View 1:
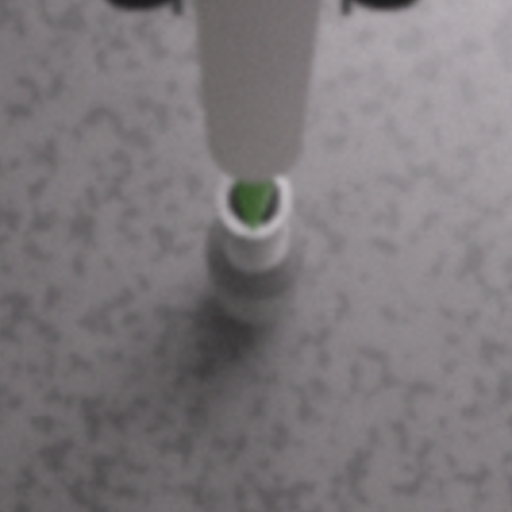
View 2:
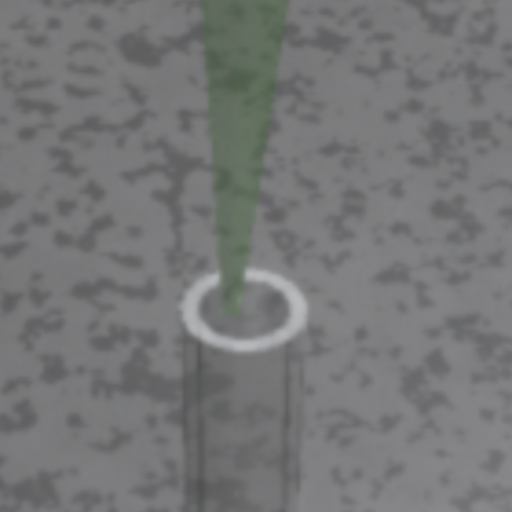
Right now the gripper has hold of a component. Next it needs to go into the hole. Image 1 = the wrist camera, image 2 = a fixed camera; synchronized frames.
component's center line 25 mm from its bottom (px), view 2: (243, 40)
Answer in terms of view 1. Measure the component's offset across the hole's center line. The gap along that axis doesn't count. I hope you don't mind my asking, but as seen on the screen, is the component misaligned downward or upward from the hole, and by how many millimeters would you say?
Downward, 5 mm
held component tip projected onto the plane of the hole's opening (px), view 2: (230, 343)
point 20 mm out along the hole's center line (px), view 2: (245, 115)
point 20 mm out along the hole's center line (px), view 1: (253, 164)
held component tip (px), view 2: (230, 312)
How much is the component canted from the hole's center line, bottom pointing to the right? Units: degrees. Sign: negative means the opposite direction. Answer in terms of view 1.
-1
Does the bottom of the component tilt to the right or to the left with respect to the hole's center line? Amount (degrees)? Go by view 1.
left, 1°
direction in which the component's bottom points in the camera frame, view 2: [-0.07, 0.74, 0.67]
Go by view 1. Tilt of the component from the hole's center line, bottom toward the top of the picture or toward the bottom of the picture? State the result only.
down
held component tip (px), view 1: (253, 227)
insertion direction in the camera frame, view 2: [-0.03, 0.67, 0.74]
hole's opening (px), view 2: (244, 309)
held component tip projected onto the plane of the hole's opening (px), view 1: (253, 231)
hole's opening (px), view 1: (254, 199)
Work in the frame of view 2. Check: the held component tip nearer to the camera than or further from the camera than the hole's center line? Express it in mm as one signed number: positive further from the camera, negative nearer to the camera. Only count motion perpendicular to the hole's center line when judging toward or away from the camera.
-4
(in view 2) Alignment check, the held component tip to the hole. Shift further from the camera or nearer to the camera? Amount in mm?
further, 4 mm
